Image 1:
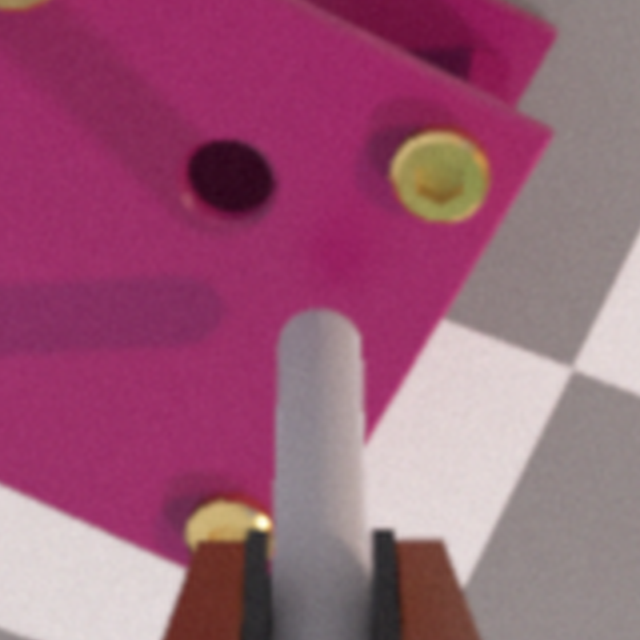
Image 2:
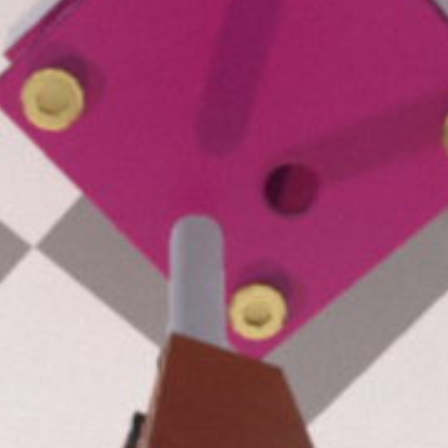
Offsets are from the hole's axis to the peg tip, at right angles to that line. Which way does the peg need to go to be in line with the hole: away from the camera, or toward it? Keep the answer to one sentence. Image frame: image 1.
It needs to go toward the camera.
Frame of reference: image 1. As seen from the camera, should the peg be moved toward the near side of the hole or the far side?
near
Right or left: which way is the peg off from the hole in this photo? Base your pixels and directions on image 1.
It's off to the right.
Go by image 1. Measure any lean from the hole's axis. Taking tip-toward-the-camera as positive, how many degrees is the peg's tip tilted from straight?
-4 degrees
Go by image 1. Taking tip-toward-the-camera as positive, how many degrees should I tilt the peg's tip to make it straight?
4 degrees
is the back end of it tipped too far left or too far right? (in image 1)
right
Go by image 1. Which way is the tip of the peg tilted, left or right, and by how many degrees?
Left, 5 degrees
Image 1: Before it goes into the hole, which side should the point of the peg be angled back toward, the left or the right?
It should be angled back toward the right.
